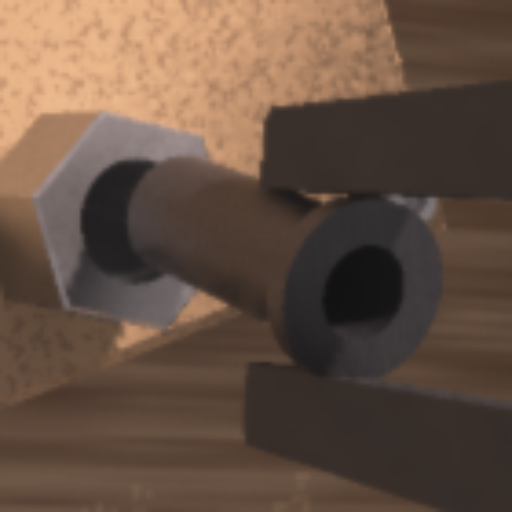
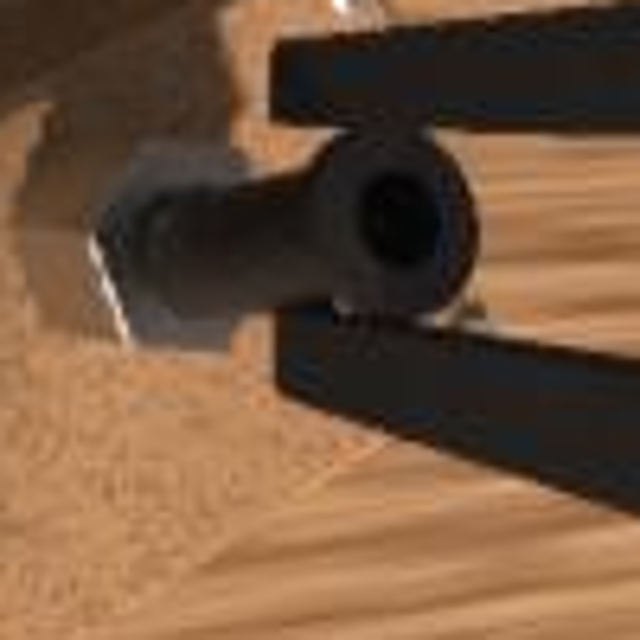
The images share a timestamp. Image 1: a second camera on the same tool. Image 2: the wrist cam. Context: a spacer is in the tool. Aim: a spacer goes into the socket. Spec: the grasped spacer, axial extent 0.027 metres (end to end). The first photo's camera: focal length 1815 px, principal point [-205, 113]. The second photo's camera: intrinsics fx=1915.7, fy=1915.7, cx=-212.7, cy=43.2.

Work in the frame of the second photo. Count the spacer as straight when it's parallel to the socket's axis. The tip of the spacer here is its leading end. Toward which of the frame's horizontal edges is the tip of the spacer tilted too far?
Toward the bottom edge

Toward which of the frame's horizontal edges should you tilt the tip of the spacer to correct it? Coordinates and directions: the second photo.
Toward the top edge

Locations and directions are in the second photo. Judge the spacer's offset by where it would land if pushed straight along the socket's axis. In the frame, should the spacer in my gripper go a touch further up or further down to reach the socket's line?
up

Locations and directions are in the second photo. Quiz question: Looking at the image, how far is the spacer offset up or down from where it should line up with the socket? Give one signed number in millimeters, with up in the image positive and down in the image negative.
-1.3 mm

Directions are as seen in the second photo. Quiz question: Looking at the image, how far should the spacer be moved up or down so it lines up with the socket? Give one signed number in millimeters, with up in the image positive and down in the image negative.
+1.3 mm

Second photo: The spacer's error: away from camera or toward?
Toward the camera.

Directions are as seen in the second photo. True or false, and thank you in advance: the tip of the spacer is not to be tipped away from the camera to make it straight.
True
